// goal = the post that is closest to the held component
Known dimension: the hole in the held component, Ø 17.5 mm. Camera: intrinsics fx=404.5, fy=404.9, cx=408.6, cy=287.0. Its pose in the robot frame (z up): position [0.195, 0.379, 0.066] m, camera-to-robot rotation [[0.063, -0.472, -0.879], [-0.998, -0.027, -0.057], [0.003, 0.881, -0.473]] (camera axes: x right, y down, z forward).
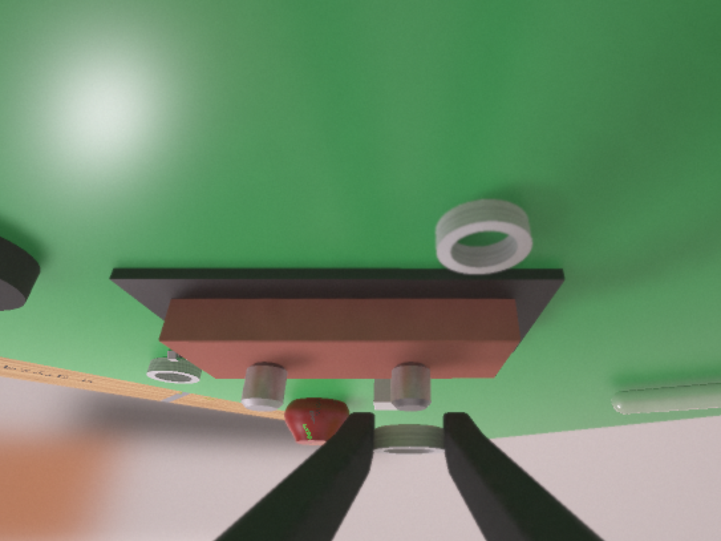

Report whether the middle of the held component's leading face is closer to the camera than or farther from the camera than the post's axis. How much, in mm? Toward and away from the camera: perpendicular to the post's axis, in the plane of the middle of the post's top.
Unclear from this view: somewhere between 6 mm closer and 4 mm farther. A closer look or another angle would help.
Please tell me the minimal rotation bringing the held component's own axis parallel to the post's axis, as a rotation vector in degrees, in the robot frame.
[0, 0, 0]
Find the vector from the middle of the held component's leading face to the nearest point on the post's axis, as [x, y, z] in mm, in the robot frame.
[-0.2, -0.8, 0.0]
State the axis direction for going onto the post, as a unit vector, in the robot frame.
[0.00, 0.00, -1.00]
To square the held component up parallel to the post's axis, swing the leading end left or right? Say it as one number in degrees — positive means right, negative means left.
0
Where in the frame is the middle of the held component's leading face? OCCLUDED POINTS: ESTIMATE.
[409, 429]
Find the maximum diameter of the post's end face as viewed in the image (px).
29
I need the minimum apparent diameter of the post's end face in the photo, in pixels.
6
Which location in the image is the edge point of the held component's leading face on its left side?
[373, 429]
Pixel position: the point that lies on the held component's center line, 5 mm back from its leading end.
[409, 445]
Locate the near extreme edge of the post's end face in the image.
[411, 405]
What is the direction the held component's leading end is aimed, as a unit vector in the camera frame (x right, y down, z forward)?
[0.00, -0.88, 0.47]
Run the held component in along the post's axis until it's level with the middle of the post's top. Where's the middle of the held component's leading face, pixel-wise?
[409, 408]
